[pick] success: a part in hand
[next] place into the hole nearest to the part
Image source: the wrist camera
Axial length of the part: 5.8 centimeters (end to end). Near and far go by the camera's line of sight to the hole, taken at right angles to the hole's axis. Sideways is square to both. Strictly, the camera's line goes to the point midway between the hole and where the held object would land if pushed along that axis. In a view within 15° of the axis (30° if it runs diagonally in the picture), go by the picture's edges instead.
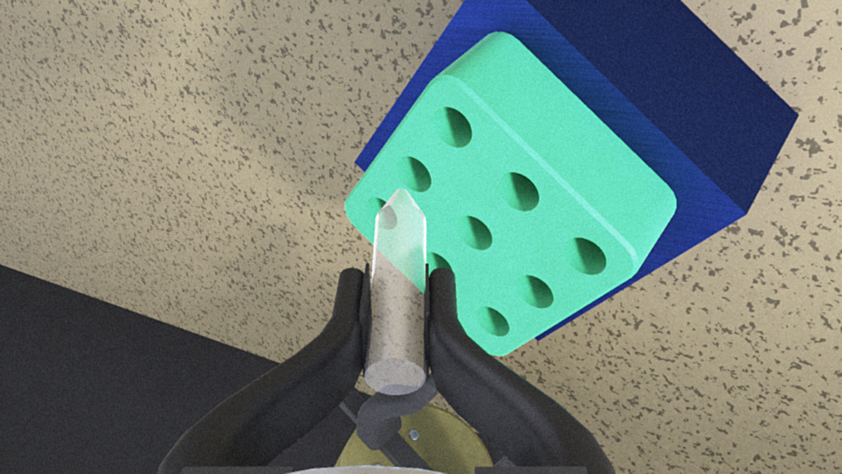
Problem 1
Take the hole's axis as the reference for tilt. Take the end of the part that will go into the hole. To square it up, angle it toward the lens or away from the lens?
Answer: Toward the lens

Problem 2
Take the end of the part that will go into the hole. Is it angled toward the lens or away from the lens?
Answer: Away from the lens

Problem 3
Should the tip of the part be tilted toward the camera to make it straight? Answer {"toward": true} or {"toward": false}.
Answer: {"toward": true}

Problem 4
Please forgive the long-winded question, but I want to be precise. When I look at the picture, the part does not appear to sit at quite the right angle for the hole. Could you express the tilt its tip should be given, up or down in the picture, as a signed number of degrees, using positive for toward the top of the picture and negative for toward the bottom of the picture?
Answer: -26.9°

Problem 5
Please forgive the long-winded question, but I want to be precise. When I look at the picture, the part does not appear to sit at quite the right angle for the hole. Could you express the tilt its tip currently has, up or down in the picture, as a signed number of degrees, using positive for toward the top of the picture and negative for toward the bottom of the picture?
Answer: +26.9°

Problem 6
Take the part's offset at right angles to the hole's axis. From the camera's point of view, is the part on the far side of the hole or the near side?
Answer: The near side

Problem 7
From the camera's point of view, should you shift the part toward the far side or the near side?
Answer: The far side

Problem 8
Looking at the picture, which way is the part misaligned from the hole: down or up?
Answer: Down

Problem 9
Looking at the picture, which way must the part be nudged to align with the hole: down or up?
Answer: Up

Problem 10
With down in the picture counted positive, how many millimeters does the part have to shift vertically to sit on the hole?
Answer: -3.8 mm
